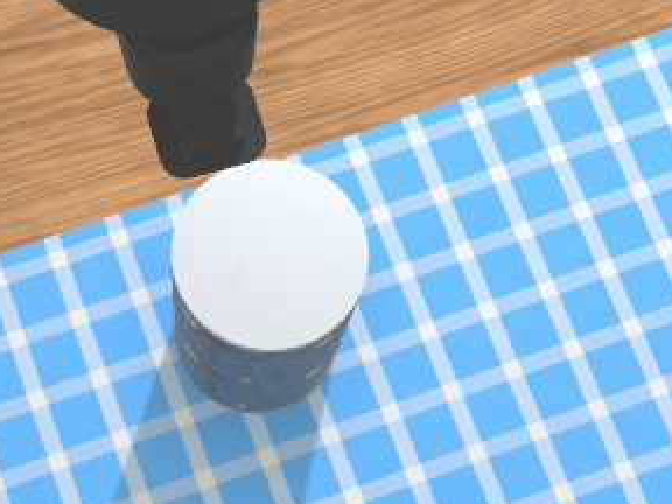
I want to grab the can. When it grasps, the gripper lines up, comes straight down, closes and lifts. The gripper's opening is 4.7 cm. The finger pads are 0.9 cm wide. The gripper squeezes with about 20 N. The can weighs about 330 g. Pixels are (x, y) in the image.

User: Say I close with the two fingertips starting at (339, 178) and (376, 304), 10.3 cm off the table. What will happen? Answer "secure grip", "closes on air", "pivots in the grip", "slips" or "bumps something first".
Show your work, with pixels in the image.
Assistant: Way in: clear.
The fingers overlap it by 1.9 cm from their tips.
They meet a corner or a slope.
That's too steep for friction to hold.
Answer: slips
